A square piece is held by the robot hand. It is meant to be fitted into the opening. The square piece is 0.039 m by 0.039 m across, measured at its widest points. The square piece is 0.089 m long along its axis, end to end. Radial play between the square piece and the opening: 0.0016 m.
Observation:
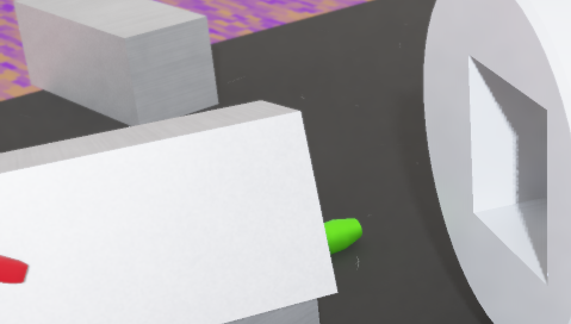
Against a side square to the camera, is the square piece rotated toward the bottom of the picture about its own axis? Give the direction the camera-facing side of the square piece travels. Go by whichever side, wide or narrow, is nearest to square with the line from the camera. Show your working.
Across its tip, its midline runs from (279, 105) to (314, 274)
Square to the camera, that would run from (276, 105) to (318, 276)
So it's rolled about 10° toward the bottom of the picture
Answer: yes
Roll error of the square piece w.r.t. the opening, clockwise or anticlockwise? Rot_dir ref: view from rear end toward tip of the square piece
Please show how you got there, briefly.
Across its tip, its midline runs from (279, 105) to (314, 274)
Matched to the opening, that would run from (285, 109) to (308, 267)
So it's rolled about 15° anticlockwise
Answer: anticlockwise
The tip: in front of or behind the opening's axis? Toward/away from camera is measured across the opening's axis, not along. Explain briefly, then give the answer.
Tip at (297, 191), opening at (506, 166)
Gap along the axis ≈ 47.4 mm
Pushed straight in, it lands at (492, 153)
Its miss has a component of 11.9 px away from the viewer
Scale that way ≈ 1.59 px/mm
Offset = 11.9 / 1.59 = 7.5 mm
Answer: behind
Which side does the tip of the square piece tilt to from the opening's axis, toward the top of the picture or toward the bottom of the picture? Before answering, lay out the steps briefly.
Tip at (297, 191)
50 mm back along its center line: (63, 246)
If it were straight, that would be at (61, 237)
The difference has a component of 9.1 px toward the bottom of the picture
At about 4.84 px/mm, that's 9.1 / 4.84 = 1.9 mm
Its rear end leans asin(1.9 / 50) = 2° that way, so its tip points toward the top of the picture
Answer: up
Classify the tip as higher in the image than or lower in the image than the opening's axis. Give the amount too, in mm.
higher, 3.6 mm
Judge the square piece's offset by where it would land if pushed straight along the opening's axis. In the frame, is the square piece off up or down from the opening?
up
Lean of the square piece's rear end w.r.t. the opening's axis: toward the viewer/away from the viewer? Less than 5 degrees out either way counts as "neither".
neither
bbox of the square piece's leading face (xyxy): [261, 100, 337, 292]
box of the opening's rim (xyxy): [468, 54, 547, 285]
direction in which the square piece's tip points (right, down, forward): [0.90, -0.24, 0.36]
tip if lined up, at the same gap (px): (307, 206)
